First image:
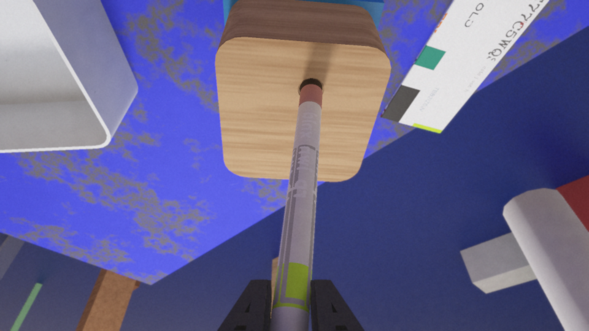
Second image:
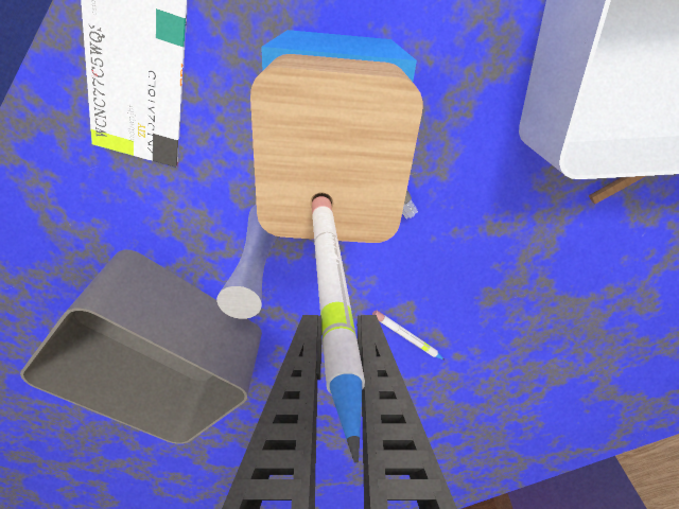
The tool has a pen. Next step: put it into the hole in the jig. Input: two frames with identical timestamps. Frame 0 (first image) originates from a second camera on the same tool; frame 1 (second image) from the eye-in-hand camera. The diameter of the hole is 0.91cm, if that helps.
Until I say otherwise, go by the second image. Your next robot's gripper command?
Tilt the pen's tail end 5° left and 4° farther from the camera, pivoting on its leading end. Then push it straight in.
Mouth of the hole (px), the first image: (311, 89)
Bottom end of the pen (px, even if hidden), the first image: (311, 92)
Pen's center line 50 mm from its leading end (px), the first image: (301, 194)
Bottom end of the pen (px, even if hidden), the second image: (321, 204)
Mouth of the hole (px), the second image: (321, 203)
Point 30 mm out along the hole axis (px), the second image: (318, 239)
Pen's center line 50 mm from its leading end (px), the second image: (329, 266)
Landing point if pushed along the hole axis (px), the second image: (321, 203)
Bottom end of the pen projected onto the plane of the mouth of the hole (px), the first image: (311, 89)
